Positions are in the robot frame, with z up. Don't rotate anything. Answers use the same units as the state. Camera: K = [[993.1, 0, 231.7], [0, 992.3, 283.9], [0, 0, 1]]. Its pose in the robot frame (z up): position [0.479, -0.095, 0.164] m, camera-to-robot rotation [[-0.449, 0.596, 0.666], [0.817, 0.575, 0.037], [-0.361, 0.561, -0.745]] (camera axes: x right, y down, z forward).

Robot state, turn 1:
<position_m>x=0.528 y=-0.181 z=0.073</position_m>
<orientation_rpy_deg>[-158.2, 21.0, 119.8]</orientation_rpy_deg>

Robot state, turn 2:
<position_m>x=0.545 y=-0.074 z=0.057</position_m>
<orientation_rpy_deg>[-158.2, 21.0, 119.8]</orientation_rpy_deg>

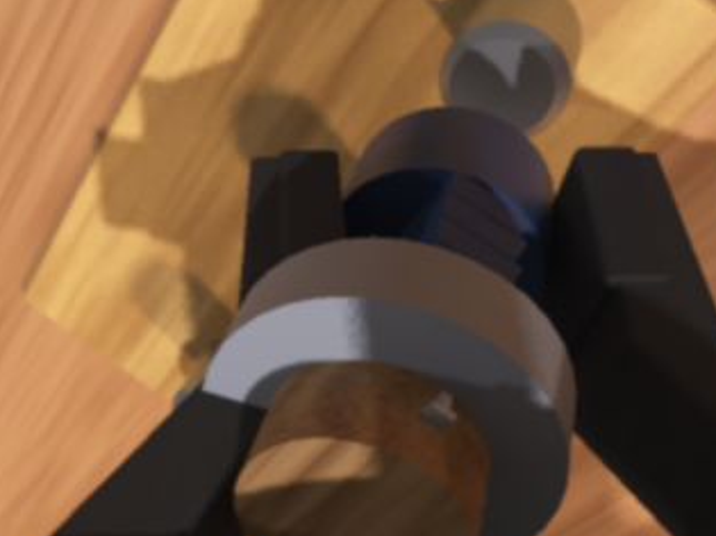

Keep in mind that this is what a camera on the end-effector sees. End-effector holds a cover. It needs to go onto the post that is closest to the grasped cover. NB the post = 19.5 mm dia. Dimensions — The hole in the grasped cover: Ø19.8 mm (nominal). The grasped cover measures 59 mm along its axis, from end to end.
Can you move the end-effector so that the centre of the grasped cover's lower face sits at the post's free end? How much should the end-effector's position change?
x=-0.005 y=-0.001 z=-0.025

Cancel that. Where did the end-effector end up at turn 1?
x=0.528 y=-0.181 z=0.073

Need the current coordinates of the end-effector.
x=0.545 y=-0.074 z=0.057

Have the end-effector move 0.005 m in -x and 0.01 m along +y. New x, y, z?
x=0.540 y=-0.064 z=0.057
